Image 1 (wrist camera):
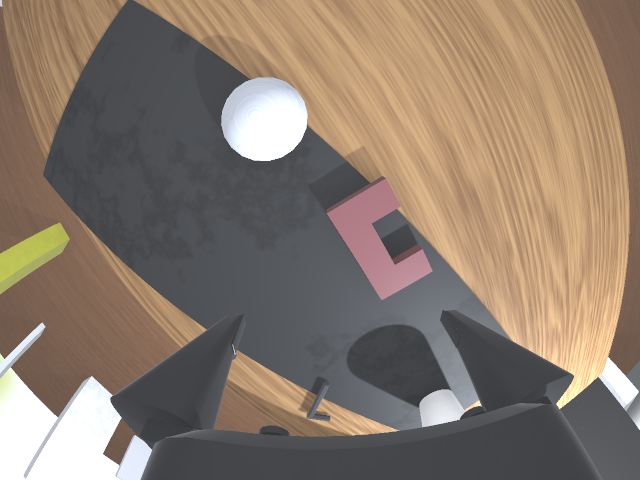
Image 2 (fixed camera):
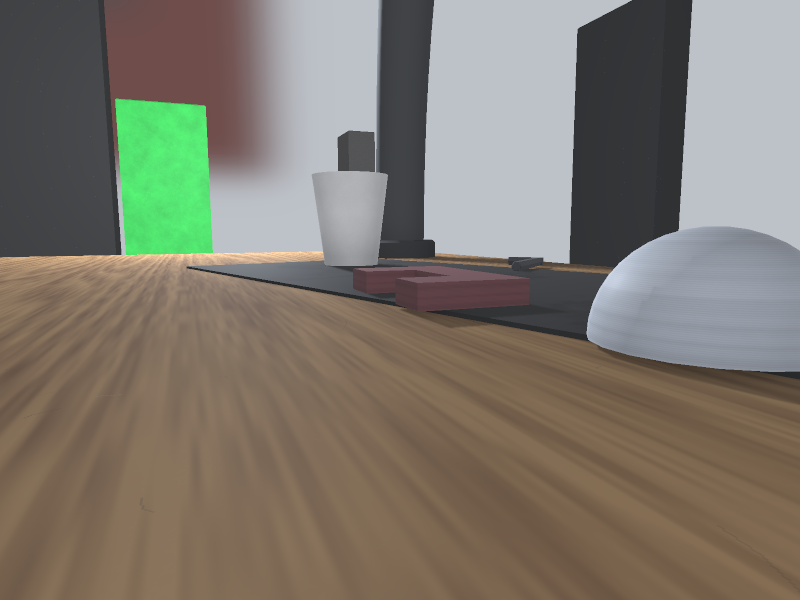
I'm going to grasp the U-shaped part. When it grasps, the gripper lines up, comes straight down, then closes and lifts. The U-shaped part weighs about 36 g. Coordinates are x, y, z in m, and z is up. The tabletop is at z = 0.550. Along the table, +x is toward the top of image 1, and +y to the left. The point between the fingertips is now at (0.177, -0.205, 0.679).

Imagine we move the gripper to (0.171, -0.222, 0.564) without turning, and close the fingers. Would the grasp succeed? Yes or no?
No

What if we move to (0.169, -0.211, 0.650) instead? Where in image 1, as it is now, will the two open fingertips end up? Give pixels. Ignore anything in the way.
(274, 294) and (426, 291)

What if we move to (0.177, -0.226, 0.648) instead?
(305, 278) and (454, 274)

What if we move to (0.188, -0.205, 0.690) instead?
(231, 311) and (460, 306)

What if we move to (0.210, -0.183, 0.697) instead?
(138, 254) and (414, 255)
